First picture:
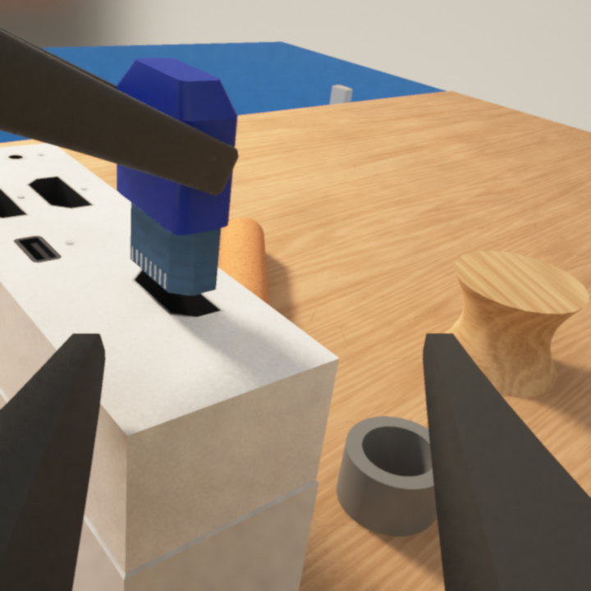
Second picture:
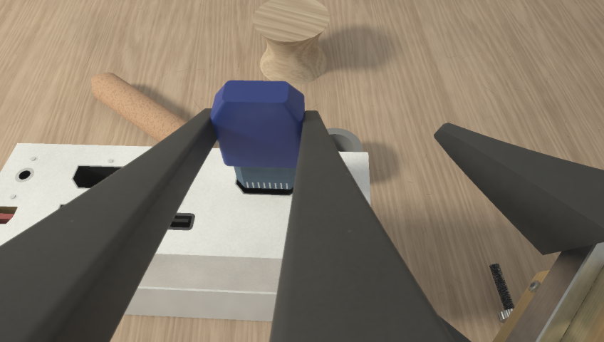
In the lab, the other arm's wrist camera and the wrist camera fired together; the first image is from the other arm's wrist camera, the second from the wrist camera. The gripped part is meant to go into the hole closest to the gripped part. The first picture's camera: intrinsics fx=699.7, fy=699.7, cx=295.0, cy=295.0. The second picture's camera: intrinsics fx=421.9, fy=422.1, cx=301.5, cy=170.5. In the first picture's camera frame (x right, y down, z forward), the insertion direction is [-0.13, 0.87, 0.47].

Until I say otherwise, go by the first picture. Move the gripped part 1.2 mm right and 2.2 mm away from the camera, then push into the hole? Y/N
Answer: Yes. It's already straight, so go ahead.

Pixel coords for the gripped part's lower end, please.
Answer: (167, 271)

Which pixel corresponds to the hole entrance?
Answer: (172, 291)

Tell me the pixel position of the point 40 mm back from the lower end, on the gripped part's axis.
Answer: (175, 89)

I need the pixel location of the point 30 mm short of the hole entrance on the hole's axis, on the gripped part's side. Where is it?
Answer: (178, 165)

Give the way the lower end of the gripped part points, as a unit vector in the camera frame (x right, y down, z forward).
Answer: [-0.13, 0.87, 0.47]

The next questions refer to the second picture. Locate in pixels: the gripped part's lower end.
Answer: (269, 177)

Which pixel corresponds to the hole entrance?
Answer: (267, 182)

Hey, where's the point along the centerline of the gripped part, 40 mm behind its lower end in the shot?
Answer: (257, 100)

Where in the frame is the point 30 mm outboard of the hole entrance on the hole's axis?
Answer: (259, 131)

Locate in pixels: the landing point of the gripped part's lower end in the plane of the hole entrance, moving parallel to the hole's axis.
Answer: (270, 187)

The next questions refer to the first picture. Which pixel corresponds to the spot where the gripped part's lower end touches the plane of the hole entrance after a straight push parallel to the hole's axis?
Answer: (166, 295)
